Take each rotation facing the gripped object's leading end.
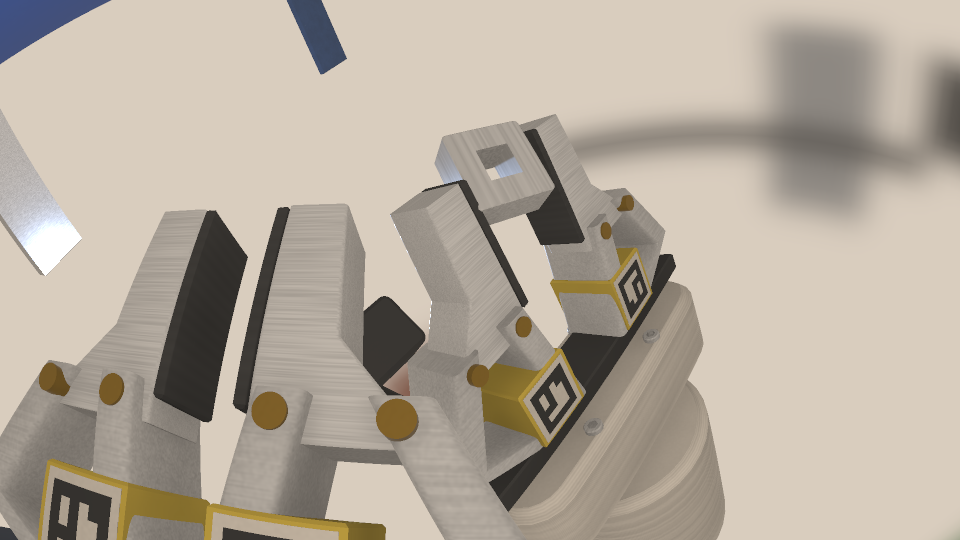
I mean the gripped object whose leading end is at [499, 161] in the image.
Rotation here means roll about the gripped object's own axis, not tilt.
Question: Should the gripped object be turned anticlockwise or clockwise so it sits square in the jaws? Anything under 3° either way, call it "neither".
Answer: Anticlockwise
